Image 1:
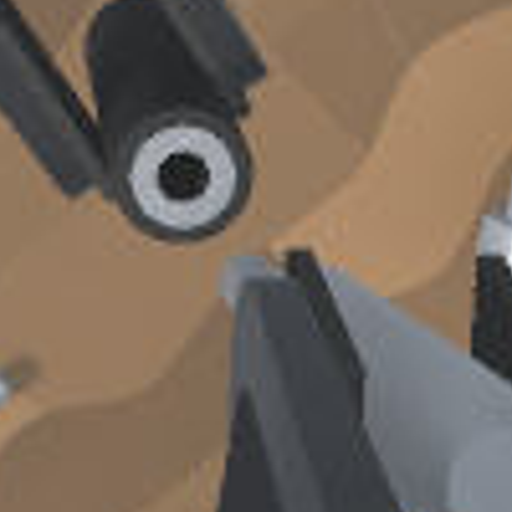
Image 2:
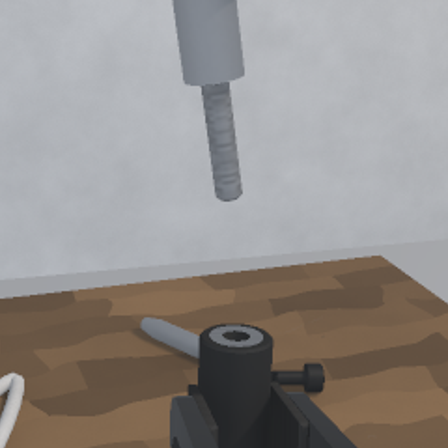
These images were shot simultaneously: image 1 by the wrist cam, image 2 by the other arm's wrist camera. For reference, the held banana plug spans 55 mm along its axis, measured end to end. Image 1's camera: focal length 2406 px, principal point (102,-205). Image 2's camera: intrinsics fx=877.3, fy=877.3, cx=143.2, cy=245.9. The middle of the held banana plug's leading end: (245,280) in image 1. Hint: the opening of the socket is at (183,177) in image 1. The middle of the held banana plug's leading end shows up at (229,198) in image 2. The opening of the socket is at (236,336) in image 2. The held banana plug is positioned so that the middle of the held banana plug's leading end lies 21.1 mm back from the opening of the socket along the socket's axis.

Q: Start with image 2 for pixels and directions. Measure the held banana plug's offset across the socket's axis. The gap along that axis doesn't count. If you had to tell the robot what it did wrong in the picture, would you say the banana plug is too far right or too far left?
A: I'd say it's too far left.
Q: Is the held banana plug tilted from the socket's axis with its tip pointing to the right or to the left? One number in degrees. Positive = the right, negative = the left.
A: 8.9
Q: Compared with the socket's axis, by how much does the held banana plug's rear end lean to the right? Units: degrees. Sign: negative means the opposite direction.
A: -8.9
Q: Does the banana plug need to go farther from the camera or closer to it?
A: Closer to the camera, by 2 mm.
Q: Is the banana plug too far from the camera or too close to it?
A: Too far from the camera, by 2 mm.
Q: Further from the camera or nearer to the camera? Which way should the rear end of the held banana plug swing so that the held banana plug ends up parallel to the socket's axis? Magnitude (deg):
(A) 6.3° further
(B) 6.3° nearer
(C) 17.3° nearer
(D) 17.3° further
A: A
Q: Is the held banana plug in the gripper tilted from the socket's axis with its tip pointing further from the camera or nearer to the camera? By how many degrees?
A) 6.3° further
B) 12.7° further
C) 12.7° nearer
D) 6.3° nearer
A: A
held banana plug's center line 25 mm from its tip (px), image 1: (337,354)
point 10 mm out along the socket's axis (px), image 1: (195,216)
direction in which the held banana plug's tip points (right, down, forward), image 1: [-0.16, 0.02, 0.99]
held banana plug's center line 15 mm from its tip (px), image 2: (216,98)
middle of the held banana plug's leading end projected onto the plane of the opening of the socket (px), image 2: (224,330)
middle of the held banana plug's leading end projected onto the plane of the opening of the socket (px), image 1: (213,190)
